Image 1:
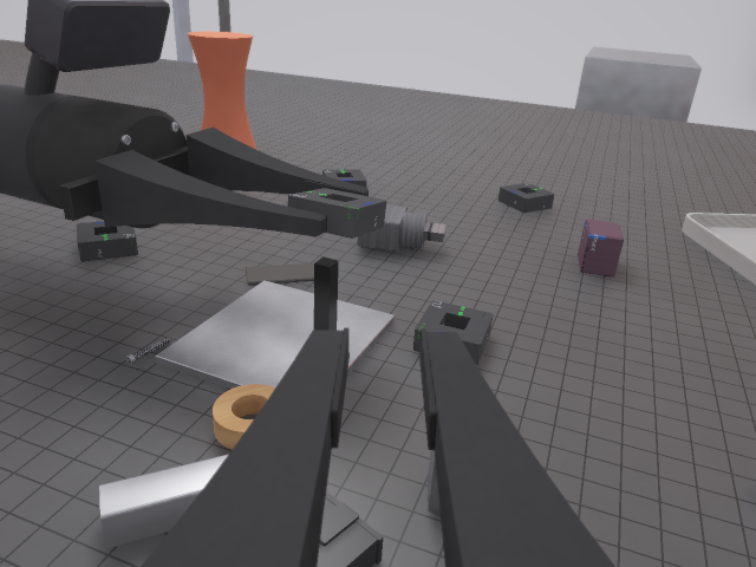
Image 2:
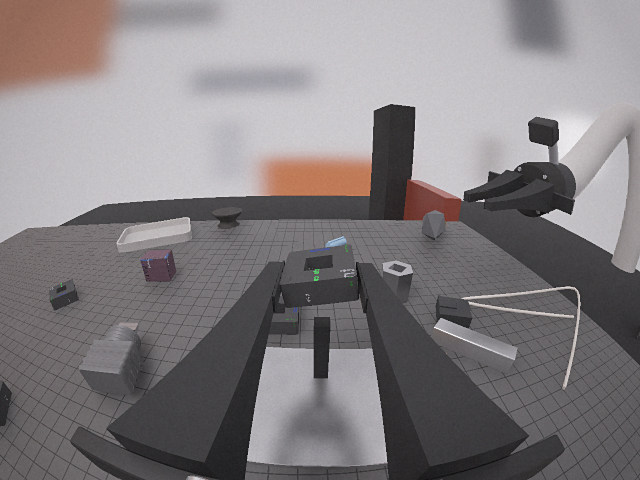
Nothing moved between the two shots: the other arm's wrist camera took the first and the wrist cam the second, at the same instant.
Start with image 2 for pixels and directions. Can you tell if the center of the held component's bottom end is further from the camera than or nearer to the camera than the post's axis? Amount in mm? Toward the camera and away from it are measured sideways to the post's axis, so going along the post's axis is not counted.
5 mm further
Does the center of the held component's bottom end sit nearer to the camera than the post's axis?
no
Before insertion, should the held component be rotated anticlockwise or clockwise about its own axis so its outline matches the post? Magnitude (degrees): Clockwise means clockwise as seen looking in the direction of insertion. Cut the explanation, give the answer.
1 degree anticlockwise
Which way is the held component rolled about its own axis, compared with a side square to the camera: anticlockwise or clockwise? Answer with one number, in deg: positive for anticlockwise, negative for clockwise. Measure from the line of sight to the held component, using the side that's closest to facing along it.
-7
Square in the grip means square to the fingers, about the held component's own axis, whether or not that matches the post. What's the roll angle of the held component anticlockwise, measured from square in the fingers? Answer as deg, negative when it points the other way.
-1
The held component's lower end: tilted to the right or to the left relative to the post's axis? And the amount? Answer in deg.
10 degrees right
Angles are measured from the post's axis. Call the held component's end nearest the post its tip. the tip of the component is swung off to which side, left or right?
right
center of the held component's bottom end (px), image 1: (336, 225)
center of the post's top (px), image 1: (326, 262)
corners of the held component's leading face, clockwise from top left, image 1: (284, 223), (322, 213), (384, 227), (352, 238)
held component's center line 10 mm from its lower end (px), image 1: (338, 204)
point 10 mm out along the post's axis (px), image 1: (326, 242)
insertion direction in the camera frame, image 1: [-0.06, 0.89, 0.45]
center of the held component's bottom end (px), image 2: (322, 285)
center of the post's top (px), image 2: (322, 321)
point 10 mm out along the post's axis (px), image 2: (322, 306)
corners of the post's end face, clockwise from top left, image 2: (314, 316), (330, 316), (330, 327), (313, 326)
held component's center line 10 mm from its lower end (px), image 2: (319, 267)
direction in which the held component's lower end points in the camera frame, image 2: [0.16, 0.92, 0.37]
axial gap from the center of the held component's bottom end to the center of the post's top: 20 mm
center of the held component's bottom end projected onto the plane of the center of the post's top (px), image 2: (322, 316)
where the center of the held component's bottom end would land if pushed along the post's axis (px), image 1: (335, 264)
